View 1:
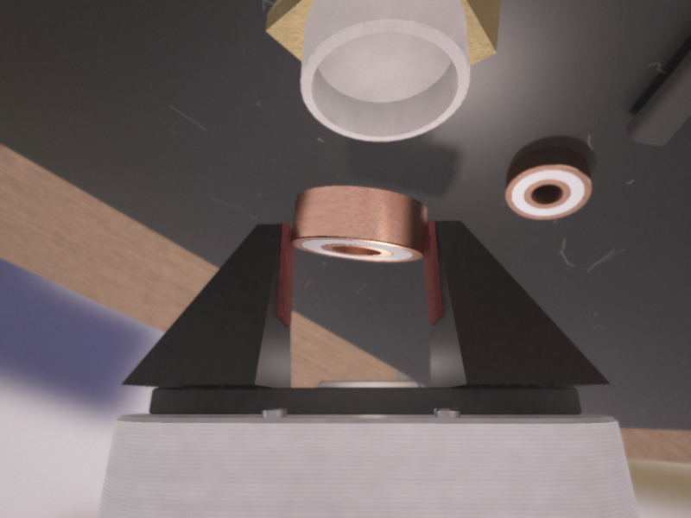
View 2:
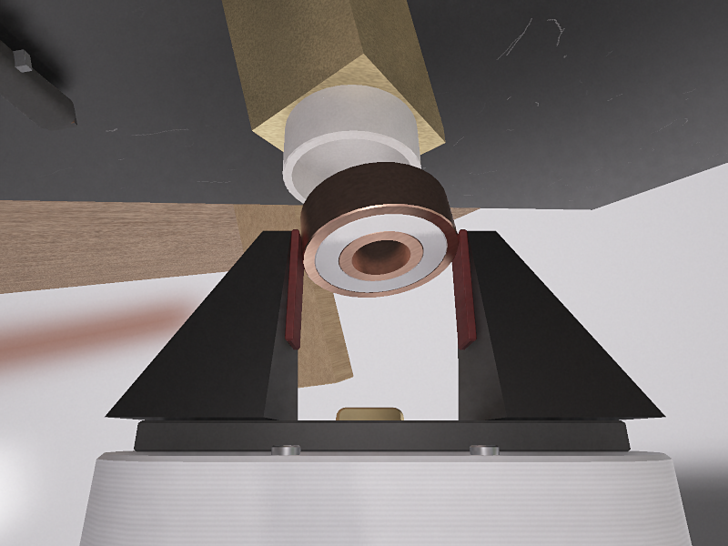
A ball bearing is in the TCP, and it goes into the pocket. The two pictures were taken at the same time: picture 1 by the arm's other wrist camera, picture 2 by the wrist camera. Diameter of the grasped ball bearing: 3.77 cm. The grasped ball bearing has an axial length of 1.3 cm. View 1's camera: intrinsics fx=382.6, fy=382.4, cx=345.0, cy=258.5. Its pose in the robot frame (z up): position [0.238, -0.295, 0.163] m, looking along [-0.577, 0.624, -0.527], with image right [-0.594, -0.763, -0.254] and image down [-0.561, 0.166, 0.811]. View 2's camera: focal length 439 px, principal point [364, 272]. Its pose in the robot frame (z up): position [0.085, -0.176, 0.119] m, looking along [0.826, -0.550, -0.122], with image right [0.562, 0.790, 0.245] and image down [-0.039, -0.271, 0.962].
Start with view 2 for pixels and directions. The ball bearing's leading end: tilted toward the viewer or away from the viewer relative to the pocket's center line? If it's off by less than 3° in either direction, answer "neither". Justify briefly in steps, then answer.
Leading end at [374, 217]
10 mm back along its center line: [379, 249]
If it were straight, that would be at [376, 252]
The difference has a component of 2.9 px toward the viewer
At about 1.84 px/mm, that's 2.9 / 1.84 = 1.6 mm
Its rear end leans asin(1.6 / 10) = 9° that way, so its leading end points away from the viewer
Final answer: Away
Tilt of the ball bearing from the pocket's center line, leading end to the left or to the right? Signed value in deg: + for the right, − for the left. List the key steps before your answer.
Leading end at [374, 217]
10 mm back along its center line: [379, 249]
If it were straight, that would be at [376, 252]
The difference has a component of 3.5 px to the right
At about 4.08 px/mm, that's 3.5 / 4.08 = 0.9 mm
Its rear end leans asin(0.9 / 10) = 5° that way, so its leading end points to the left
Final answer: -5
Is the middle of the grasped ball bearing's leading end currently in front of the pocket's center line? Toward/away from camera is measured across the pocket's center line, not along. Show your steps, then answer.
View 2: leading end at [374, 217], pocket at [352, 179]
View 1: leading end at [361, 207], pocket at [383, 93]
Let g be the gap along the axis, d the offset away from view 2's camera, and s the offset to the right in view 2
s ≈ 5.8 mm
In view 2 it looks 9.6 mm out along the axis: 0.81 g + 0.59 d - 0.01 s = 9.6
In view 1 it looks 30.0 mm out along the axis: 0.76 g - 0.64 d - 0.02 s = 30.0
Solving: g = 24.8 mm, d = -17.6 mm
Final answer: Yes
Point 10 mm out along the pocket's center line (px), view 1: [383, 126]
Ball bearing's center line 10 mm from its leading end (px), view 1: [357, 241]
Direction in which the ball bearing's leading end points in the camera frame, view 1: [0.10, -0.99, 0.13]
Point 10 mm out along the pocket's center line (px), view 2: [353, 207]
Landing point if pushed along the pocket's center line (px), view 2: [370, 141]
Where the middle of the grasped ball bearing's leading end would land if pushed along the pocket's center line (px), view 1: [362, 134]
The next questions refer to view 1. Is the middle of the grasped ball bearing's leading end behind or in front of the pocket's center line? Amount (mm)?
Behind, 17.5 mm
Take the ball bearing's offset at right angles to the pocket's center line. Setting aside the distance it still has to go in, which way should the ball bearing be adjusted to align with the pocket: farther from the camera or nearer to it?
Nearer
